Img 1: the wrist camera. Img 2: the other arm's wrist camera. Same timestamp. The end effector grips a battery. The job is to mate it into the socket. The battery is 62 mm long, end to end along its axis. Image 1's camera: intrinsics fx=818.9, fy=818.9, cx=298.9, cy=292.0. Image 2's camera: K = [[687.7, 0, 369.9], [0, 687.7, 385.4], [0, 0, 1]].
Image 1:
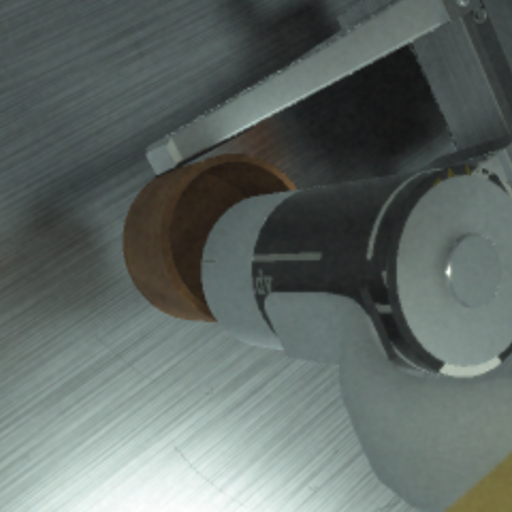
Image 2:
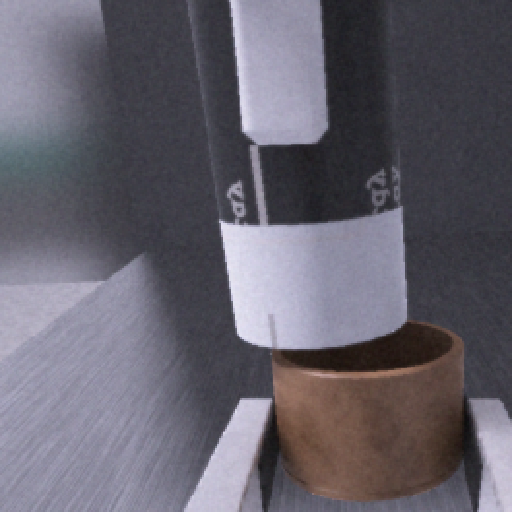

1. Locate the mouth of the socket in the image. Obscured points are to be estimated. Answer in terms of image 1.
(241, 238)
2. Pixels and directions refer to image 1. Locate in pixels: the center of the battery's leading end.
(268, 271)
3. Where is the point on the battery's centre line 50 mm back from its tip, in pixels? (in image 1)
(422, 271)
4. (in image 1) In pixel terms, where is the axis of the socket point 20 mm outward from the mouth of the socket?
(287, 233)
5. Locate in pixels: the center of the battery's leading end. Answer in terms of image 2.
(322, 322)
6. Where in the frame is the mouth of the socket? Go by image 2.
(366, 343)
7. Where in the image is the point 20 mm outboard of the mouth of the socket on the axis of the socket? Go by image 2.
(362, 240)
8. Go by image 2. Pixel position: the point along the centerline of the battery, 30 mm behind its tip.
(306, 160)
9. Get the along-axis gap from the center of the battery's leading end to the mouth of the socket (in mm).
5 mm
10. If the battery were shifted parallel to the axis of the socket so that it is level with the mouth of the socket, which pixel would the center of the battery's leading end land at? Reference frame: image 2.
(324, 345)
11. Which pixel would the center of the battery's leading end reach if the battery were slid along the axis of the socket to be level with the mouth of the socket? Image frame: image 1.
(258, 271)
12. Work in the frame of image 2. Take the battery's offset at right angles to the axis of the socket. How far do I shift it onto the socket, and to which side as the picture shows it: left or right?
8 mm to the right
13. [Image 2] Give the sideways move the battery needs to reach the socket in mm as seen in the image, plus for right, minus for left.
+8 mm
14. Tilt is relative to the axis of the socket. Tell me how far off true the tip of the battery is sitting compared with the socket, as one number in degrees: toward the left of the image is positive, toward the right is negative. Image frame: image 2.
-1.8°
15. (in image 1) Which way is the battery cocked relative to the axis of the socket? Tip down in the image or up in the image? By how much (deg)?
Up, 1.1°
